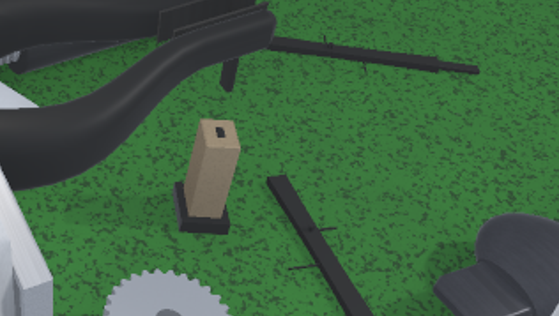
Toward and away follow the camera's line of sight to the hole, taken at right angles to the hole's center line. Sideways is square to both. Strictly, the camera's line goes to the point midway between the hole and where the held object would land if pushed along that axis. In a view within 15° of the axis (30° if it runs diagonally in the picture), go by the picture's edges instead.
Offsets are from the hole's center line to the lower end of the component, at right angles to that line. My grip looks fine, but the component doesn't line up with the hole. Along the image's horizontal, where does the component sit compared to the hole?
To the left of it.
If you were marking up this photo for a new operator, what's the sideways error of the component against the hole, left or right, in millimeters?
Left, 2 mm
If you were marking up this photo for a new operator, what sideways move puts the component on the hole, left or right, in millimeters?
Right, 2 mm
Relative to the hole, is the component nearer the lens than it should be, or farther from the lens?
Nearer
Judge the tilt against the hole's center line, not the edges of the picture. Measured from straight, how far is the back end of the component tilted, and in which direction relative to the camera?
9.7°, toward the camera
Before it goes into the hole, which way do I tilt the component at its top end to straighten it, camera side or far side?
Far side
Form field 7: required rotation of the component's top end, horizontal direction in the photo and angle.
Right, 2.0°
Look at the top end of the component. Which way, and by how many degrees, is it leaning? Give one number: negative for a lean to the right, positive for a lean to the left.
+2.0°
